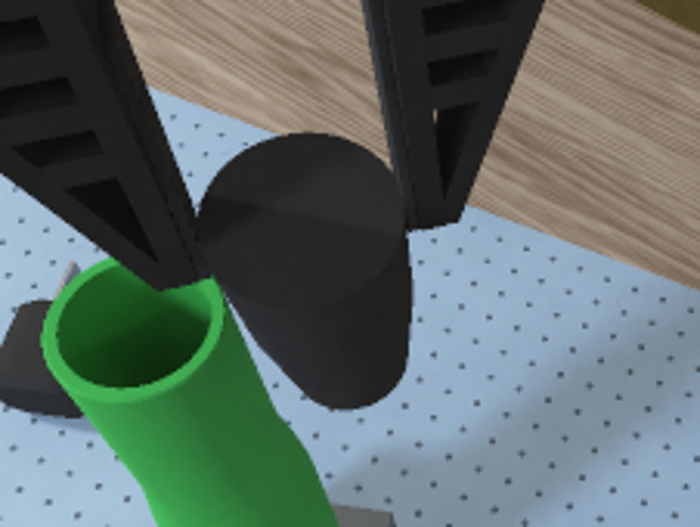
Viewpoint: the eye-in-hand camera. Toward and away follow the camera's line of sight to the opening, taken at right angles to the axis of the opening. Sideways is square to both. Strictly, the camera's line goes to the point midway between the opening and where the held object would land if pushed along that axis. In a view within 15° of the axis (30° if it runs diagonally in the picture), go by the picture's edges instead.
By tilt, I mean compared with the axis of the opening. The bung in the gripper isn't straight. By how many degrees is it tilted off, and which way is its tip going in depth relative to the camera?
5°, tip away from the camera
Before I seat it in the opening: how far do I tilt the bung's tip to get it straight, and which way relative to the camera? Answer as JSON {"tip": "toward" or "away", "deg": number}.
{"tip": "toward", "deg": 5}
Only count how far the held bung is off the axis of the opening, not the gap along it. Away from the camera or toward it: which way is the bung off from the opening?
toward
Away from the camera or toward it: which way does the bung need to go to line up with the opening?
away
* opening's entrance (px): (134, 321)
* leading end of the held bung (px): (349, 356)
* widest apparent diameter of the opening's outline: 160 px
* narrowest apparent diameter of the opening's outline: 122 px
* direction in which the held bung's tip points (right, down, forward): [-0.06, 0.42, 0.90]
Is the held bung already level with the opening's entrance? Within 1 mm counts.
yes
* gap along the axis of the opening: 1 mm
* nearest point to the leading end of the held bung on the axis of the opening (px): (132, 318)
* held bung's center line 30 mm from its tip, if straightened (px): (315, 234)
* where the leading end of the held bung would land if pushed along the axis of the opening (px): (350, 359)
